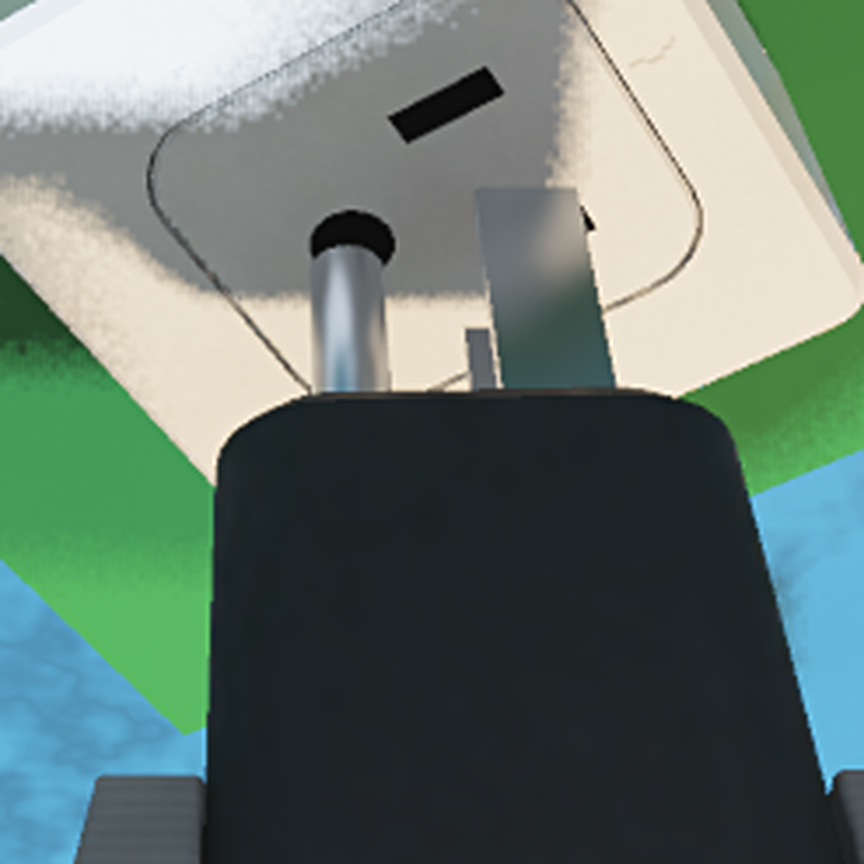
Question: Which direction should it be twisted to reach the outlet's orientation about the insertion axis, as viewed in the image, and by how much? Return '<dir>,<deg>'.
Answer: counterclockwise,32
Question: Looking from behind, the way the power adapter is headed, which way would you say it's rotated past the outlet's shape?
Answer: Clockwise.
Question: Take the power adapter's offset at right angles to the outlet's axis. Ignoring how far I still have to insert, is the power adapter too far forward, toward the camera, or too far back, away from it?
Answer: It's too far back.
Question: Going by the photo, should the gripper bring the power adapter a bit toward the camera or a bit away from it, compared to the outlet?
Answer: A bit toward the camera, 0.8 mm.
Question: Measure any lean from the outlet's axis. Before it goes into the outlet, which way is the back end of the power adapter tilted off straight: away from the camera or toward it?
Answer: The back end is tilted 8° away from the camera.
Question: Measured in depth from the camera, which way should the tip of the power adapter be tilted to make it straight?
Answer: Away from the camera
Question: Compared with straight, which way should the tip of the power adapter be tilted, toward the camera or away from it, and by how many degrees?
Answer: Away from the camera, 8°
